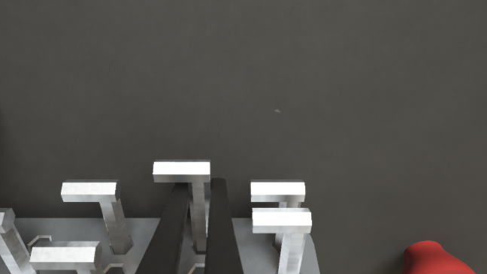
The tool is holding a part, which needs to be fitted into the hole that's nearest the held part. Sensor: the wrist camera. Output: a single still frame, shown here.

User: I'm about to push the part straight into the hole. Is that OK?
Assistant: Yes. It's lined up and straight, so guide it straight in.
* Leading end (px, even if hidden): (202, 244)
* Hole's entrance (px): (202, 244)
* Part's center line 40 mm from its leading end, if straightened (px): (197, 166)
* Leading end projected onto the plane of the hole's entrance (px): (202, 244)
